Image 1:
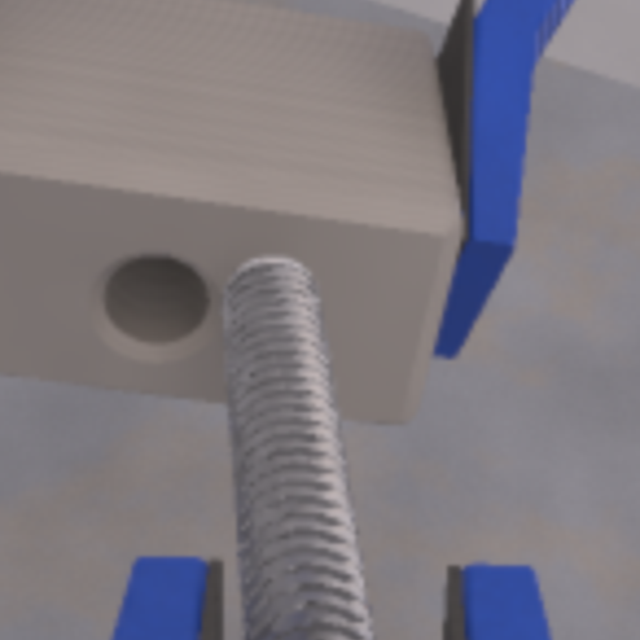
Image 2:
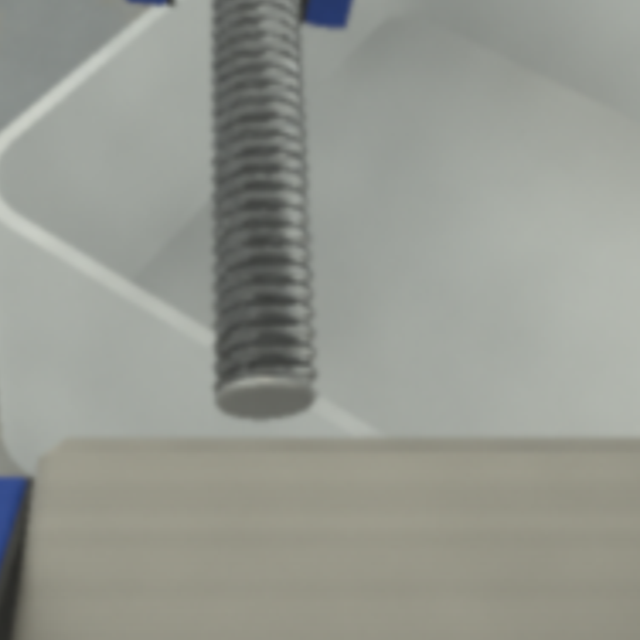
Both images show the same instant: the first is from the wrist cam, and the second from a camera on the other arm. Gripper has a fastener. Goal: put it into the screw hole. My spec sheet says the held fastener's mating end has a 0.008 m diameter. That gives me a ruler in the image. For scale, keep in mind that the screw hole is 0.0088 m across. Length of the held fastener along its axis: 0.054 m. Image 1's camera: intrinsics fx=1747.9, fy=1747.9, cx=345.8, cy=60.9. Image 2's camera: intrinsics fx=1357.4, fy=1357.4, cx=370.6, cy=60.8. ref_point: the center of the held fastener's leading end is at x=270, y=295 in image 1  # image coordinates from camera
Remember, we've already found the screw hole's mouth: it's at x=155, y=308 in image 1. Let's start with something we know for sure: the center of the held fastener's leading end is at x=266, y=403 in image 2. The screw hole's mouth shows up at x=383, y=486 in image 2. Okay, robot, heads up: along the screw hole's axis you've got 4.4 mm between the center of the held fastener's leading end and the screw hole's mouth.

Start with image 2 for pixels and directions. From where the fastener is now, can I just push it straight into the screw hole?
No. Tilt the fastener's back end 4° right, pivoting on its tip. Move the fastener 8.9 mm right and 5.4 mm to the far side. Then slide it straight in.
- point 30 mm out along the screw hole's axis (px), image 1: x=124, y=562
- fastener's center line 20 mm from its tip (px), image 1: x=288, y=454
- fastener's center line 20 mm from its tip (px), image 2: x=259, y=168
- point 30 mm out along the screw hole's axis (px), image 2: x=381, y=149
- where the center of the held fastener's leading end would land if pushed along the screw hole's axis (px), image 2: x=263, y=461
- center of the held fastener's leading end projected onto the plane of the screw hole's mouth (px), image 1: x=271, y=265

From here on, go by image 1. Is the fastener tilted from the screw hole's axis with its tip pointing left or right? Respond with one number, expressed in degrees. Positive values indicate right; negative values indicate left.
-4
